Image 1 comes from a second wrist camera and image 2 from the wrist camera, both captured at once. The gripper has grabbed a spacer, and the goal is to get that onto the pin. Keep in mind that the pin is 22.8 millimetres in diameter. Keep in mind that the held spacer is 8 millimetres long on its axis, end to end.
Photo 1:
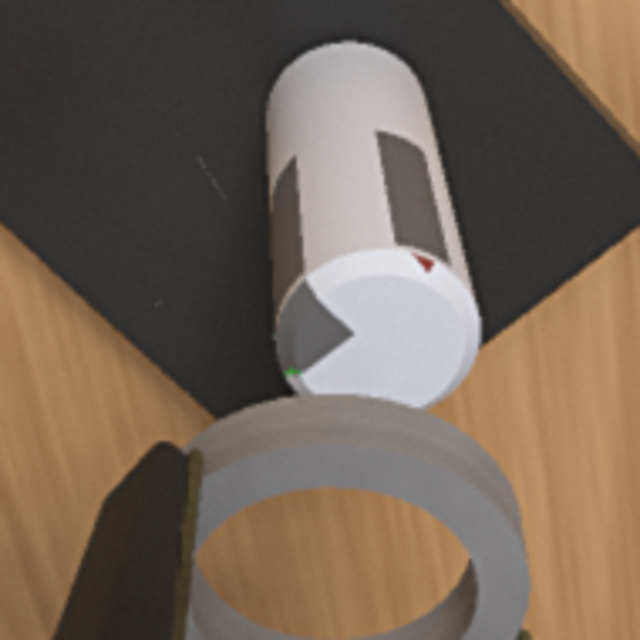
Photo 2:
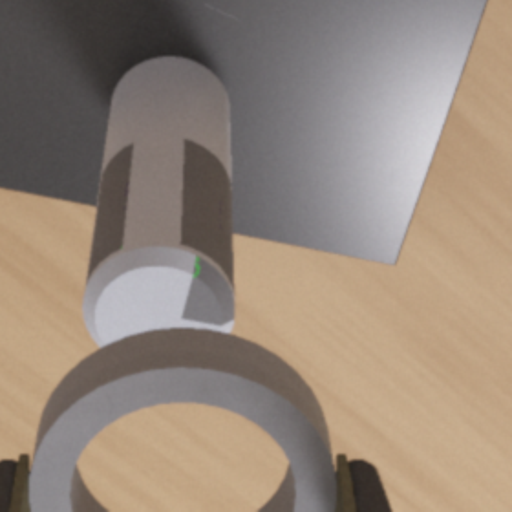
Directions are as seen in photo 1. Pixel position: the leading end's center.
(332, 542)
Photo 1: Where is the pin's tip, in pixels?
(379, 348)
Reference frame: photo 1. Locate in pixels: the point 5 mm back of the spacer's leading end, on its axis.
(332, 576)
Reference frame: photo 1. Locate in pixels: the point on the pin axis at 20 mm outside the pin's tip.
(395, 453)
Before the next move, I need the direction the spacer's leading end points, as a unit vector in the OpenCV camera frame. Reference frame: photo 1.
[0.00, -0.34, 0.94]
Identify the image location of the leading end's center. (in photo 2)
(182, 449)
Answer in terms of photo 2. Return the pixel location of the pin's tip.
(158, 318)
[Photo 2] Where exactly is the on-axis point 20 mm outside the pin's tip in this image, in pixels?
(152, 417)
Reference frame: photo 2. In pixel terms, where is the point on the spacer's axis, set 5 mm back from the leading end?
(182, 478)
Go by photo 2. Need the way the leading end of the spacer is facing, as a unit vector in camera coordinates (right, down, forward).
[0.00, -0.34, 0.94]
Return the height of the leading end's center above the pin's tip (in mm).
31.4 mm
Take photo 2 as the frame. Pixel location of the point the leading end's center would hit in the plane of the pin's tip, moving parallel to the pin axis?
(187, 287)
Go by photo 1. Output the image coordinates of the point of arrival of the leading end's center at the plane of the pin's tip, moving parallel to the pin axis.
(317, 365)
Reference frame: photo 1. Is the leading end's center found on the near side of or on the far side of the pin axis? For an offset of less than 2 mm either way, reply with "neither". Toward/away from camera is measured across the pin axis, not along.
neither
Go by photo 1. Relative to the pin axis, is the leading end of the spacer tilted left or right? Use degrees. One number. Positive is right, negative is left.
+3
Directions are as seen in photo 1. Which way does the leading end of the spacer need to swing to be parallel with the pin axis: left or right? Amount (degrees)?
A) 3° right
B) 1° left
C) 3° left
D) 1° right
C
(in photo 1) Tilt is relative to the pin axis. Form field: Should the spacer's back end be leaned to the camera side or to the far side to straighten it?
The back end should be leaned 2° to the camera side.
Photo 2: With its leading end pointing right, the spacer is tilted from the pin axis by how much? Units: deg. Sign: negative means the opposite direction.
-1
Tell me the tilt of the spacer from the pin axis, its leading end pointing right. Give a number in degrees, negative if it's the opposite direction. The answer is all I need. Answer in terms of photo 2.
-1
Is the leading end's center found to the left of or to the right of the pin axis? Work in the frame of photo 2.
Right
